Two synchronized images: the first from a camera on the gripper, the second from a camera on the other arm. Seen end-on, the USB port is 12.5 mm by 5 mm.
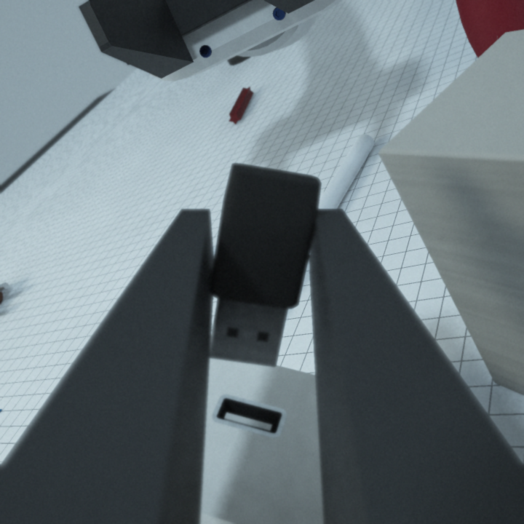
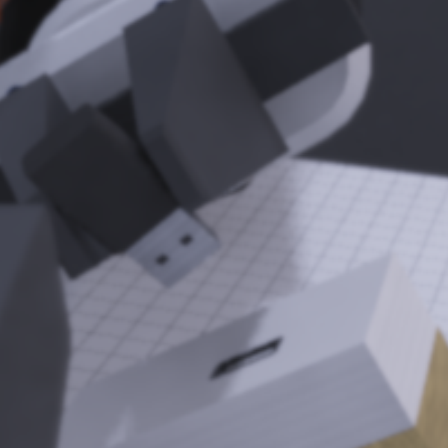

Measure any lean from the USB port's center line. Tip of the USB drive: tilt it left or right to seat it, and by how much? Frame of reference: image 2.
Left by 13.3°
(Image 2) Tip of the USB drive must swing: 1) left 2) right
1
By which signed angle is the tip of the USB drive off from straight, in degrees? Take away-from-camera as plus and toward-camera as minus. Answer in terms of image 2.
+20.6°
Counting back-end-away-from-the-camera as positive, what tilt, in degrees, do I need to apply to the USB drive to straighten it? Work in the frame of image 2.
20.6 degrees
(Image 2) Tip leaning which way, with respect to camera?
Away from the camera.
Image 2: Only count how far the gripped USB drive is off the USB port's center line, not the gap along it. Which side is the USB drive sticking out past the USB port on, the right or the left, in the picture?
right
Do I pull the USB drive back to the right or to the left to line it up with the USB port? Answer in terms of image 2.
left
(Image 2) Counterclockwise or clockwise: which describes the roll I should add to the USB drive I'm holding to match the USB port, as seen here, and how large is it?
Clockwise, 17.2°.
